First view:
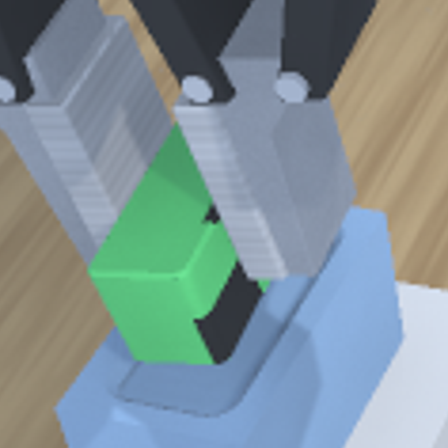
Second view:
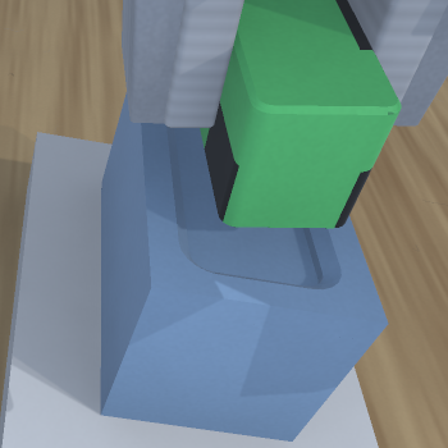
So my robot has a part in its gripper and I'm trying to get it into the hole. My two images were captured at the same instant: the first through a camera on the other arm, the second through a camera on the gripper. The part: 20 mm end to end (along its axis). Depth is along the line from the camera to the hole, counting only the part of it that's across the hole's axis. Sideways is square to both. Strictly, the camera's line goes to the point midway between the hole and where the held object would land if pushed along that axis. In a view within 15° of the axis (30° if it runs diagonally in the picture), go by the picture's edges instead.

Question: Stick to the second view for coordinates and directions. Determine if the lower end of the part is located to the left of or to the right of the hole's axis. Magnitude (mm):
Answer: left, 0.7 mm
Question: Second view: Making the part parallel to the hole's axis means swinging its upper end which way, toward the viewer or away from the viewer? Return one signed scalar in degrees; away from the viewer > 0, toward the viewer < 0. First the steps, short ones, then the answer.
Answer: If it were straight, the part would be seen about 61° from end-on
It's seen about 55° from end-on
Its upper end leans 61 - 55 = 6° toward the viewer, so its bottom points away from the viewer
Answer: 6
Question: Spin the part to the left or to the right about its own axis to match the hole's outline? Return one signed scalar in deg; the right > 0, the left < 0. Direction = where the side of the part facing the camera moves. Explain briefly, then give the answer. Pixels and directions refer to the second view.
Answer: Across its bottom, its midline runs from (202, 125) to (305, 126)
Matched to the hole, that would run from (201, 124) to (306, 128)
So it's rolled about 3° to the right
Answer: -3
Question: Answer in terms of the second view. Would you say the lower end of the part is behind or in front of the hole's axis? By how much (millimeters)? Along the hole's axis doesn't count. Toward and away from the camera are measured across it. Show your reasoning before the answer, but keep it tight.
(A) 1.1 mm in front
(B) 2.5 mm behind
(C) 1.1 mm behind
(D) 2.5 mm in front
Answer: The second view: bottom at (253, 126), hole at (241, 166)
The first view: bottom at (230, 268), hole at (229, 304)
Let g be the gap along the axis, d the offset away from the second view's camera, and s the offset to the right in the second view
s ≈ -0.7 mm
In the second view it looks 6.4 mm out along the axis: 0.85 g + 0.53 d = 6.4
In the first view it looks 1.6 mm across the axis (right is positive): 0.81 d + 0.58 s = 1.6
Solving: g = 6.0 mm, d = 2.5 mm
Answer: B
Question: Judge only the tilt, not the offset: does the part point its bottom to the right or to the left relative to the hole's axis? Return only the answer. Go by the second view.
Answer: right
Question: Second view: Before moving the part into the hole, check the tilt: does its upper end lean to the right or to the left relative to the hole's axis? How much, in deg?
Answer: left, 6°
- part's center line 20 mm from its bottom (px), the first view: (189, 177)
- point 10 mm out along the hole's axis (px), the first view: (218, 259)
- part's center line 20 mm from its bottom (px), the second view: (289, 6)
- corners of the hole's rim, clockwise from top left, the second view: (171, 78), (275, 96), (332, 282), (194, 260)
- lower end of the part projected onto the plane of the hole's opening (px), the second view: (240, 157)
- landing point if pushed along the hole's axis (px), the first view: (237, 295)
